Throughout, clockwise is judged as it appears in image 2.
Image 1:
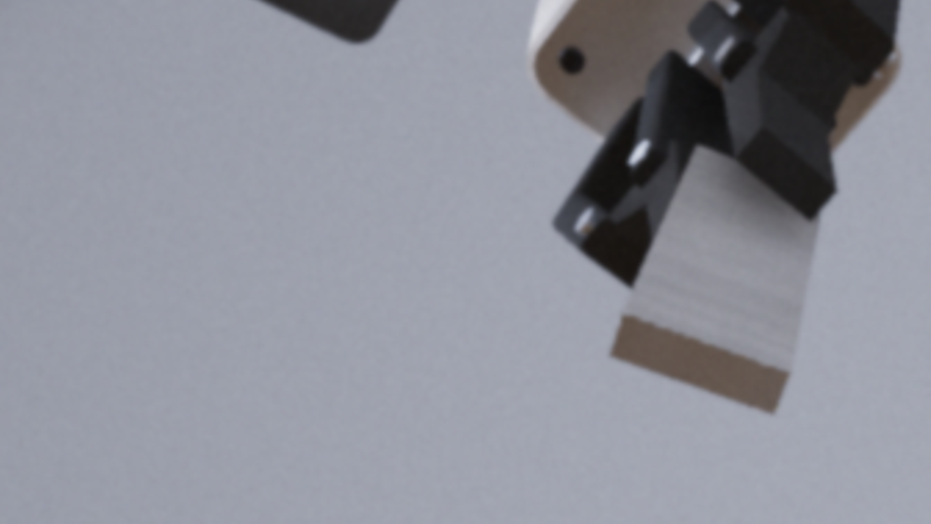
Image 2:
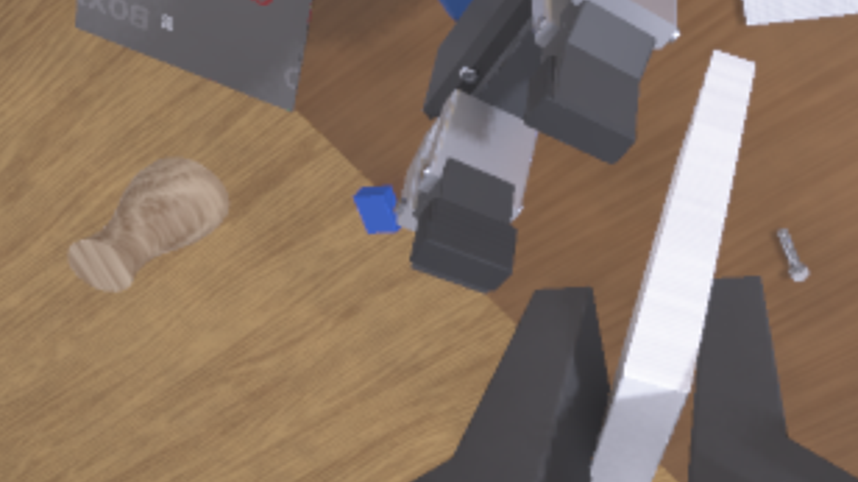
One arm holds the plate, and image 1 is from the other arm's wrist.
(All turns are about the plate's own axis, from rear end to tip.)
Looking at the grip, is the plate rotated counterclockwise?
No

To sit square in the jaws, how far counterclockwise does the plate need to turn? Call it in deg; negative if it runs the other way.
21
